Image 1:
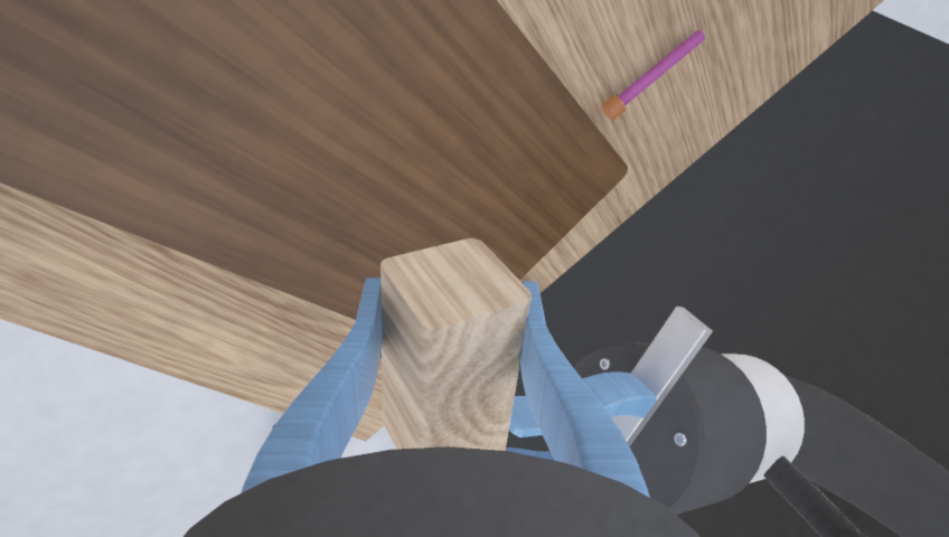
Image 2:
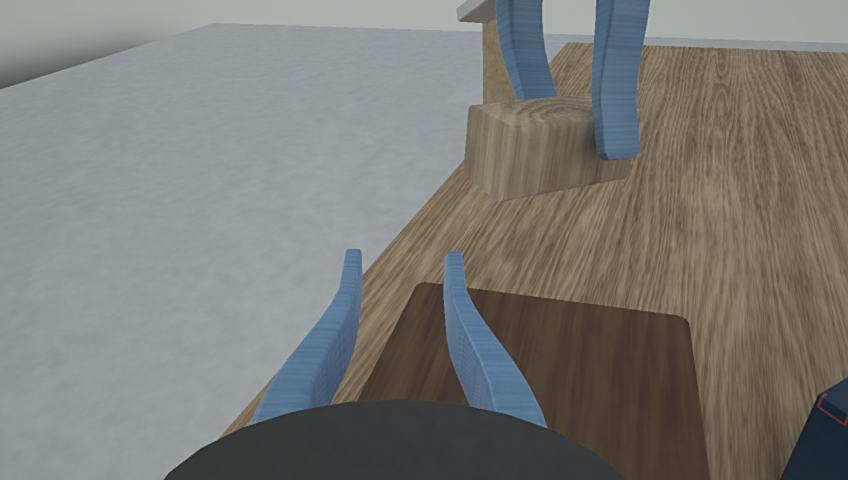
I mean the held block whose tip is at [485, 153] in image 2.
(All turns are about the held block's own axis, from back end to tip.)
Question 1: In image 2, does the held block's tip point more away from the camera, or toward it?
Toward
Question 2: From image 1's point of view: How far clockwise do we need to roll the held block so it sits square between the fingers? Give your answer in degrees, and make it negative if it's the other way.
+28
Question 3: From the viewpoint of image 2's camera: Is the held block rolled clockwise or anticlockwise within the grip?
Clockwise
